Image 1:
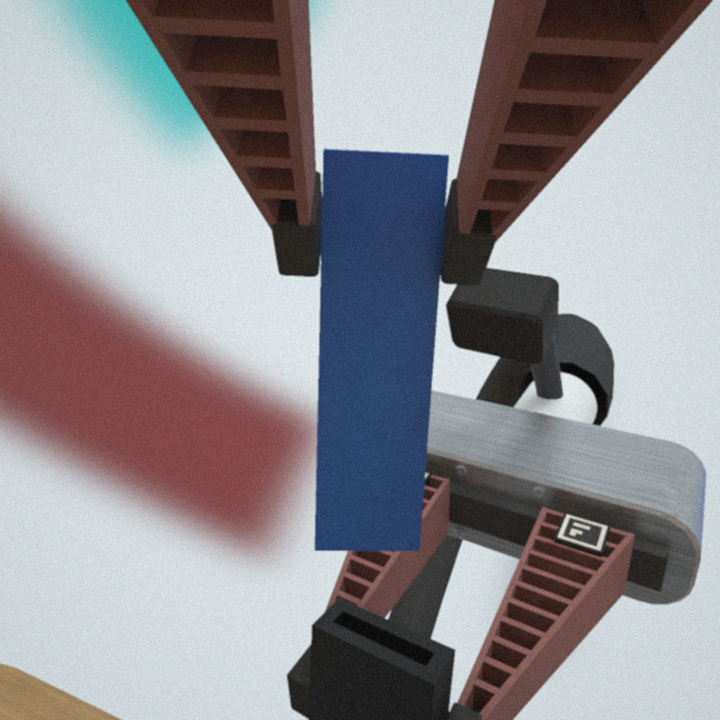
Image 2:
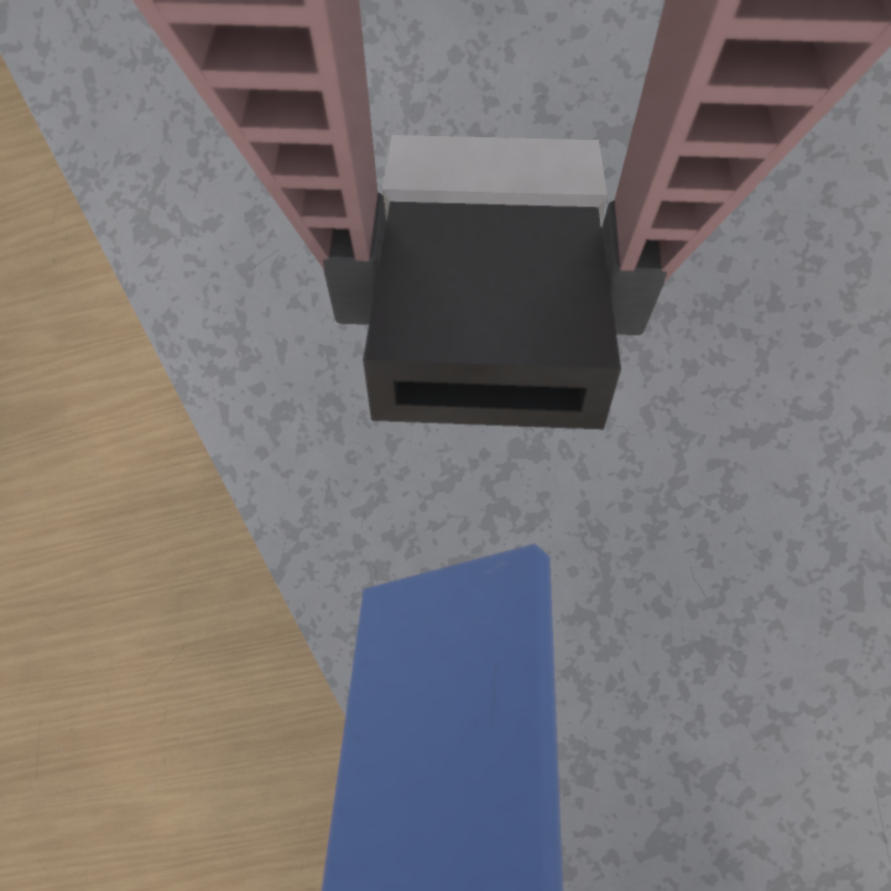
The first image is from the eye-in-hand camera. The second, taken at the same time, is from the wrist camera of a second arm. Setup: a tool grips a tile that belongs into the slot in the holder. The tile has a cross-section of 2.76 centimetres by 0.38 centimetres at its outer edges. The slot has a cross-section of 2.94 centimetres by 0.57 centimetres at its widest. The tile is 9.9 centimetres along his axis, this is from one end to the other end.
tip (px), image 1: x=366, y=547
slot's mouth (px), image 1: x=382, y=637
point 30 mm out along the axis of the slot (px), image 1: x=388, y=541
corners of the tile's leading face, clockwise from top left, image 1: x=314, y=543, x=417, y=543, x=419, y=551, x=314, y=551
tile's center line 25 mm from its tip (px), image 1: x=370, y=460
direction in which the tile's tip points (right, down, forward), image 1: [-0.04, 0.97, 0.25]
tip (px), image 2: x=451, y=572
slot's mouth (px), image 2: x=488, y=396
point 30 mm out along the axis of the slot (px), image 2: x=486, y=571
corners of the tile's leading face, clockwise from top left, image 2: x=363, y=588, x=535, y=542, x=549, y=555, x=380, y=598
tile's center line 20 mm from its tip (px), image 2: x=442, y=727
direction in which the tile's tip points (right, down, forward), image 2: [0.06, -0.80, 0.60]
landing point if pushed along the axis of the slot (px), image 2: x=459, y=410
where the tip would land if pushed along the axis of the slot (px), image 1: x=361, y=638
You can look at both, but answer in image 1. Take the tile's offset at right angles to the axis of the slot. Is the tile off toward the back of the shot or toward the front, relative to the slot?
Toward the front
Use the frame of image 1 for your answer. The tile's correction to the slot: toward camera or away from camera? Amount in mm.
Away from camera, 1.1 mm.
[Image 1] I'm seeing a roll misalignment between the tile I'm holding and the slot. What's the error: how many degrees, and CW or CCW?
34.3° CCW
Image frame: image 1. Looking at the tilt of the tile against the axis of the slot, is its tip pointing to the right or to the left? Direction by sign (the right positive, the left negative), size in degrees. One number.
0.4
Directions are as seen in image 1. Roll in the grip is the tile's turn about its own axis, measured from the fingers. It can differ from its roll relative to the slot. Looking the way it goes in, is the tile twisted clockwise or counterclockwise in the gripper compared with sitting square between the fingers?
It's twisted counterclockwise in the gripper.
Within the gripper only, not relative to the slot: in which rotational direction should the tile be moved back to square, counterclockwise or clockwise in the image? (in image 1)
Clockwise
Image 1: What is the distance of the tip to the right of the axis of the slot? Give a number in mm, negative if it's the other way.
-5.7
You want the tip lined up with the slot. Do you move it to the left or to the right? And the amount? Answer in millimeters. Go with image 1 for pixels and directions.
right, 5.7 mm
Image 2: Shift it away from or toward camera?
Toward
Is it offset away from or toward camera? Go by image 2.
Away
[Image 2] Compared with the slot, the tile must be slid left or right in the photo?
Right
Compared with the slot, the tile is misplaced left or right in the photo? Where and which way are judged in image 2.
Left
